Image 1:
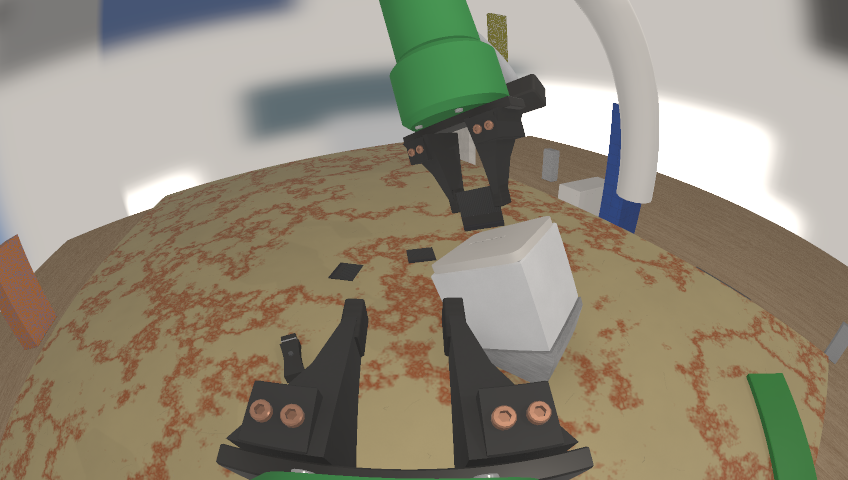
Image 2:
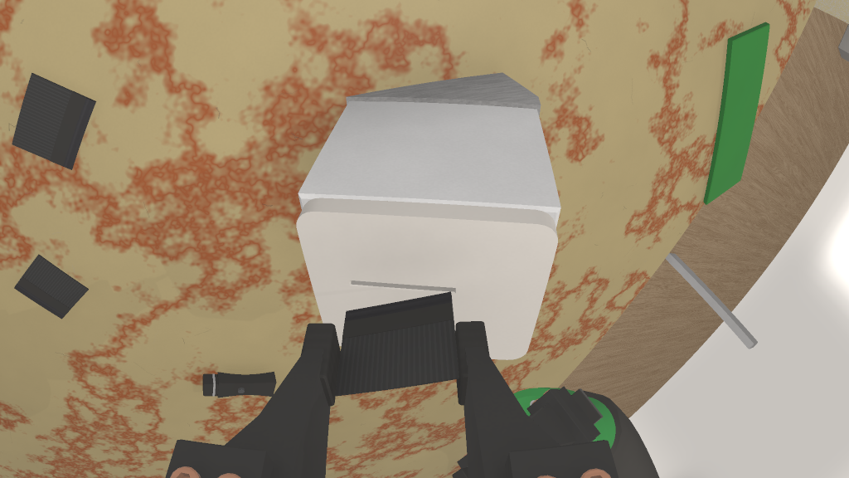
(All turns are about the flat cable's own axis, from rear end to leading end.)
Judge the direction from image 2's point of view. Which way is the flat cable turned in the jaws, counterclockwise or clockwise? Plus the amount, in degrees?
Counterclockwise, 13 degrees

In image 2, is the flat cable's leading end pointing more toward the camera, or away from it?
Away
